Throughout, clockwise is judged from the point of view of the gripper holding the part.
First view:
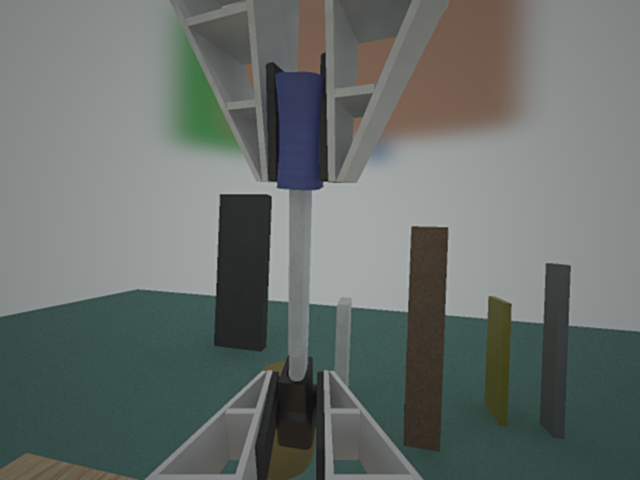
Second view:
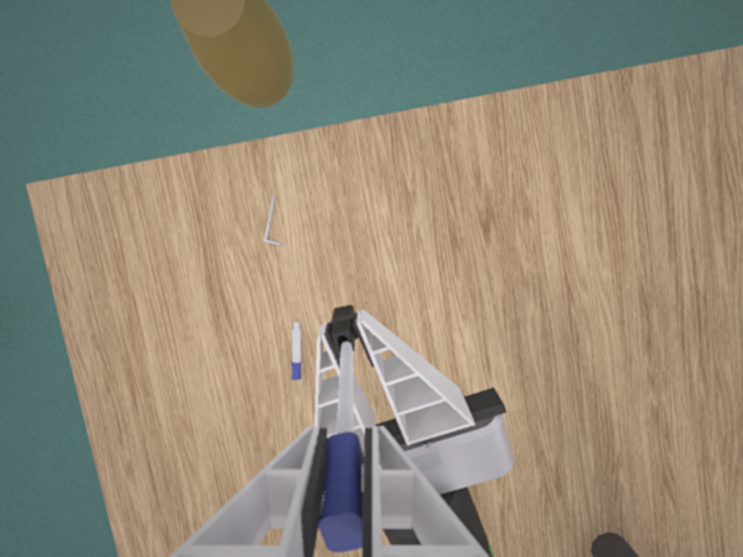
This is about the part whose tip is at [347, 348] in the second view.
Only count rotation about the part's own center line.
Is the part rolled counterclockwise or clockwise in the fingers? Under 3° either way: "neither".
counterclockwise
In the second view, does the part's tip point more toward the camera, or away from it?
away
